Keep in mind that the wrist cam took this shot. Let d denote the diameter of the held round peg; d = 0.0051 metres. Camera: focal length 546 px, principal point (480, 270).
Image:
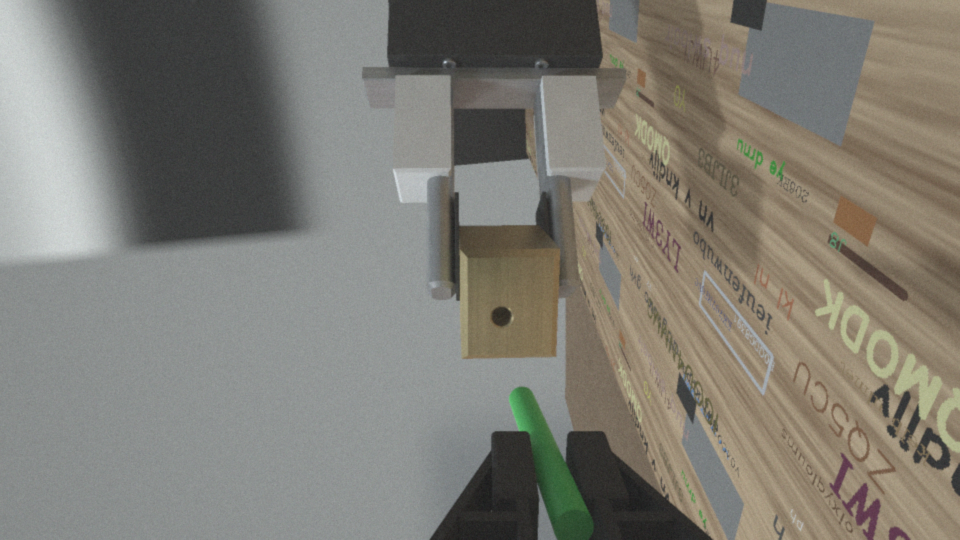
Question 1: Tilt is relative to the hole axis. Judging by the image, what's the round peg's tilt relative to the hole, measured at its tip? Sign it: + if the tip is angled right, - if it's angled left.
-3°
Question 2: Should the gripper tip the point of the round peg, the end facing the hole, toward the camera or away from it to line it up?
Toward the camera
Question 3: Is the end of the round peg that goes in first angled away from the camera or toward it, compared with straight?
away
